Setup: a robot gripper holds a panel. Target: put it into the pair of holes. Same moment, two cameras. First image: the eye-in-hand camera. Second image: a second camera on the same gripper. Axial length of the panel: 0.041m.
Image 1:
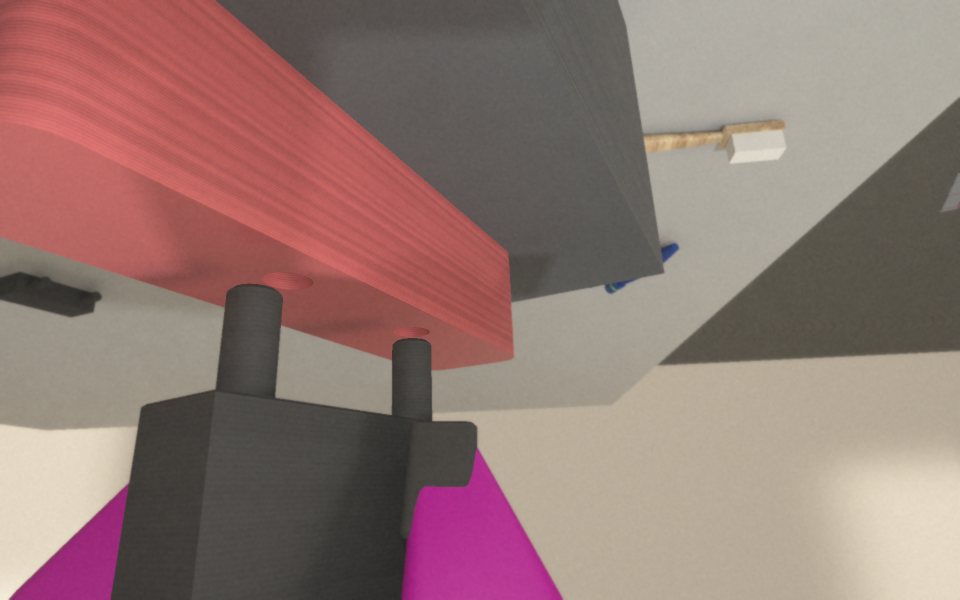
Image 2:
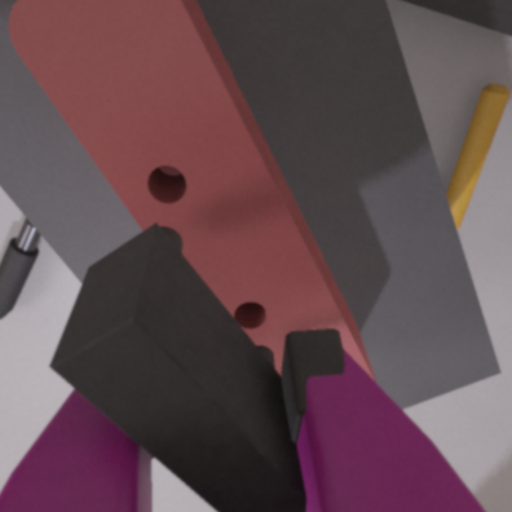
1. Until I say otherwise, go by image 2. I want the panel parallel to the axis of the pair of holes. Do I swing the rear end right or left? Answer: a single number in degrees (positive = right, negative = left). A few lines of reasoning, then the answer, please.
Leading end at (215, 303)
30 mm back along its center line: (212, 405)
If it were straight, that would be at (213, 404)
The difference has a component of 1.2 px left
At about 6.18 px/mm, that's 1.2 / 6.18 = 0.2 mm
Its rear end leans asin(0.2 / 30) = 0° that way
=> 0

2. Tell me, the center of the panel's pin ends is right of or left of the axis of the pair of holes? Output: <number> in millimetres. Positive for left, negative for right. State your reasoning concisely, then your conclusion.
Leading end at (215, 303), pair of holes at (212, 255)
Gap along the axis ≈ 4.5 mm
Pushed straight in, it lands at (215, 291)
Its miss has a component of 4.1 px right
Scale that way ≈ 4.83 px/mm
Offset = 4.1 / 4.83 = 0.8 mm
=> -0.8

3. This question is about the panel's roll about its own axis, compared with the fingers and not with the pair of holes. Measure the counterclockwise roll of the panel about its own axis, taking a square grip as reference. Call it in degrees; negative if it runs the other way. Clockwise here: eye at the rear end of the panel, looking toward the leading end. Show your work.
Across its leading end, its midline runs from (201, 310) to (228, 295)
Square in the fingers, that would run from (198, 303) to (231, 302)
So it's rolled about 32° counterclockwise
=> 32

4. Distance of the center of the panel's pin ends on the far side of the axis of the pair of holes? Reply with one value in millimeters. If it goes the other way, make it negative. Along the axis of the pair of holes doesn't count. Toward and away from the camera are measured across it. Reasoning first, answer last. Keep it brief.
Image 2: leading end at (215, 303), pair of holes at (212, 255)
Image 1: leading end at (345, 320), pair of holes at (358, 310)
Let g be the gap along the axis, d the offset away from image 2's camera, and s the offset to the right in image 2
s ≈ 0.8 mm
In image 2 it looks 9.6 mm out along the axis: 0.47 g + 0.88 d - 0.01 s = 9.6
In image 1 it looks 1.7 mm out along the axis: 0.95 g - 0.31 d + 0.04 s = 1.7
Solving: g = 4.5 mm, d = 8.5 mm
=> 8.5

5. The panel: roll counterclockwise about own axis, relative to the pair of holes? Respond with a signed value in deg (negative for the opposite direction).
5

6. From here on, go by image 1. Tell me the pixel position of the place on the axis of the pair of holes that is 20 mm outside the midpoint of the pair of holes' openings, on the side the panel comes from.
(354, 427)

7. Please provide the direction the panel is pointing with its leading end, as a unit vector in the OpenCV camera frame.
[-0.04, -0.94, 0.34]

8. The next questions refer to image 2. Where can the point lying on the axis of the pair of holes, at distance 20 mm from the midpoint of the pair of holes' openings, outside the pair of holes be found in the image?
(210, 310)

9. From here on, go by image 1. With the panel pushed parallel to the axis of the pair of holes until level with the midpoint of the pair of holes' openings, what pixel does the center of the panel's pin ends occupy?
(346, 294)

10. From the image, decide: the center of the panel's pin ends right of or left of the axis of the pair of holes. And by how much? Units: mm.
2.1 mm left

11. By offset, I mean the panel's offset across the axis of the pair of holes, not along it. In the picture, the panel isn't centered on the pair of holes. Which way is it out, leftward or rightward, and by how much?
Leftward, 2.1 mm
